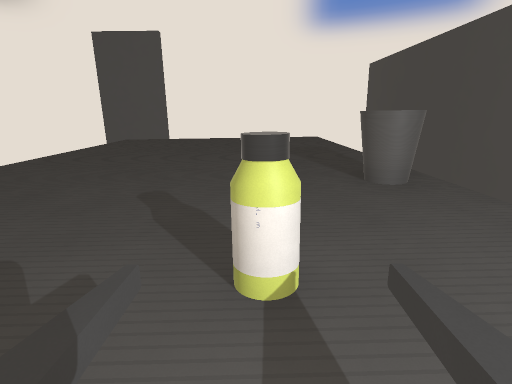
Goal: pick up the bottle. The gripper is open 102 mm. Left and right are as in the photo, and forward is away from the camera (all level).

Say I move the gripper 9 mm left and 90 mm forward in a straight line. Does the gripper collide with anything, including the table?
No
